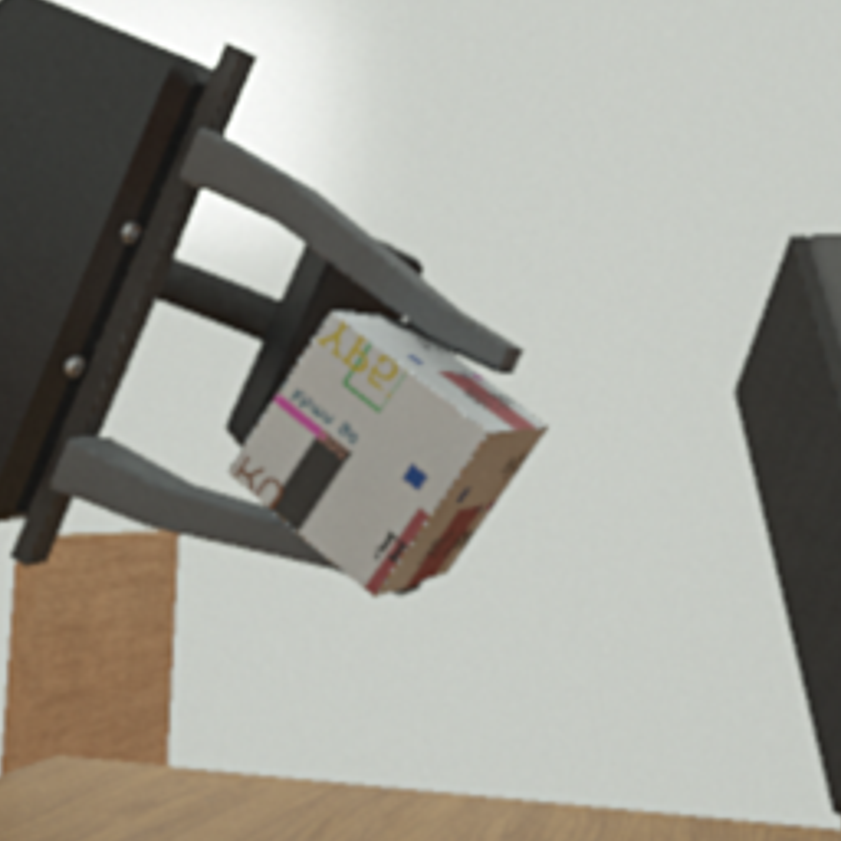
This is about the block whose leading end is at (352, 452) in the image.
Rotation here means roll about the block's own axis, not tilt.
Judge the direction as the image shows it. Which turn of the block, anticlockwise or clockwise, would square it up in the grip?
Anticlockwise

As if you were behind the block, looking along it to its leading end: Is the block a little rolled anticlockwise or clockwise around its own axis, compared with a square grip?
Anticlockwise

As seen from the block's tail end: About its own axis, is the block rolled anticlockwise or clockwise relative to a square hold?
Anticlockwise

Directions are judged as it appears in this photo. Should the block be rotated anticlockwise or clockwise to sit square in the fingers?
Anticlockwise
